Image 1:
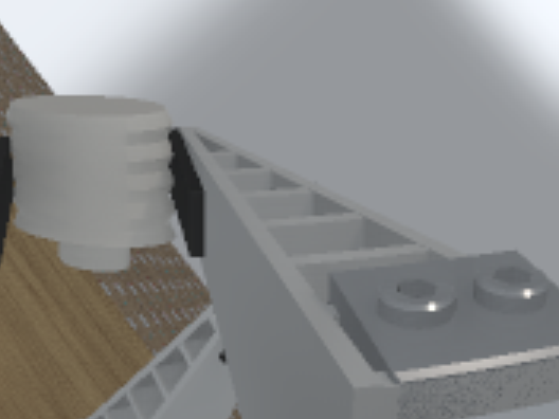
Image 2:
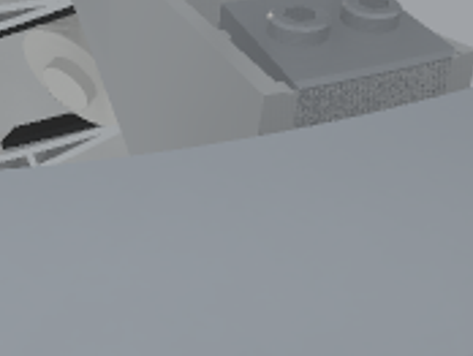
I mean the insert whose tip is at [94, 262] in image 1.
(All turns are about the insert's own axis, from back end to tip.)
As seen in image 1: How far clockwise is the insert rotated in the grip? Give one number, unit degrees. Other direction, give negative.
+27
